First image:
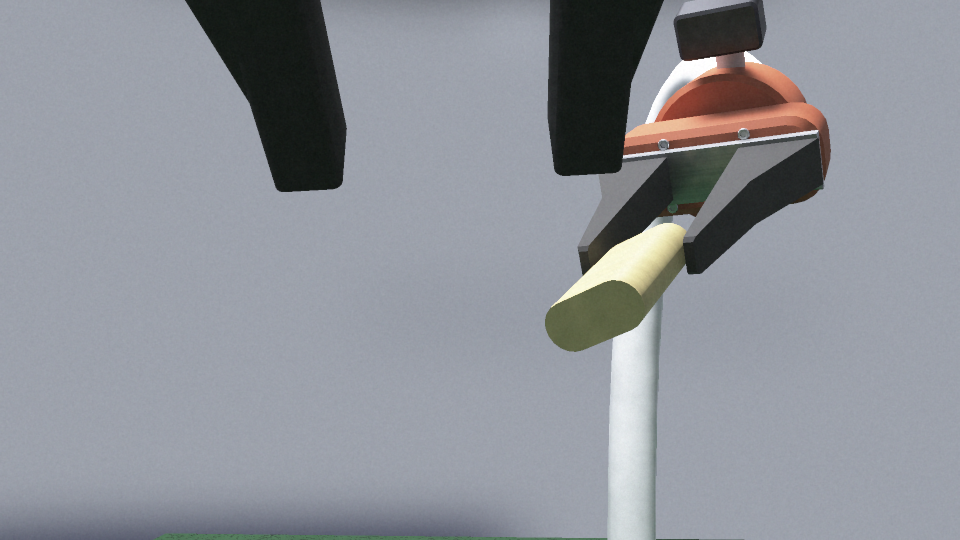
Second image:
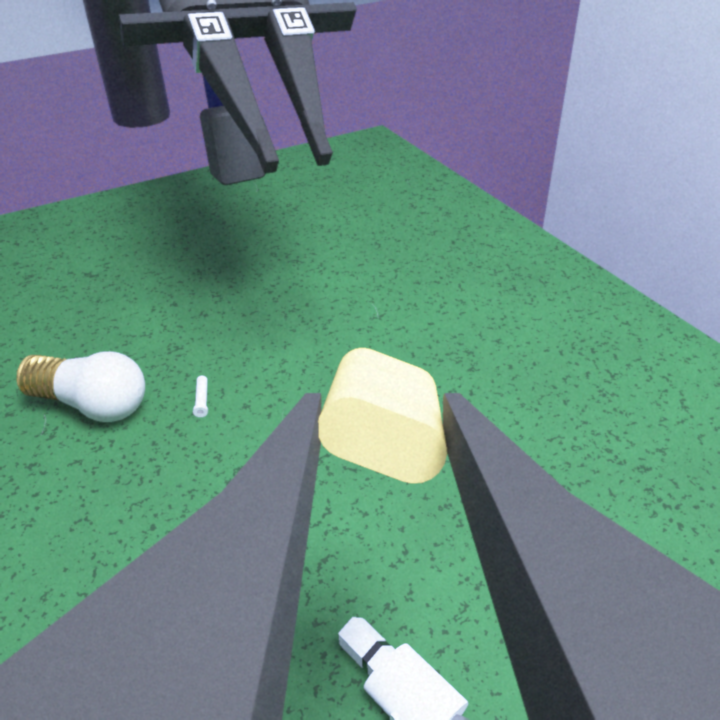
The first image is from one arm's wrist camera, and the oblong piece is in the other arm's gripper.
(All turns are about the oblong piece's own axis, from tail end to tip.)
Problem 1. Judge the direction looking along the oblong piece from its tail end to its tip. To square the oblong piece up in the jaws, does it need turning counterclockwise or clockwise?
counterclockwise
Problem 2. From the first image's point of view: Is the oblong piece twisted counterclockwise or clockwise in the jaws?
counterclockwise
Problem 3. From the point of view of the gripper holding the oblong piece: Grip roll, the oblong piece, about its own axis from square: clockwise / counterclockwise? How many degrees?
21° clockwise
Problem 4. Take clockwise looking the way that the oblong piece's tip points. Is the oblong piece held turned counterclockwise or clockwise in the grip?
clockwise
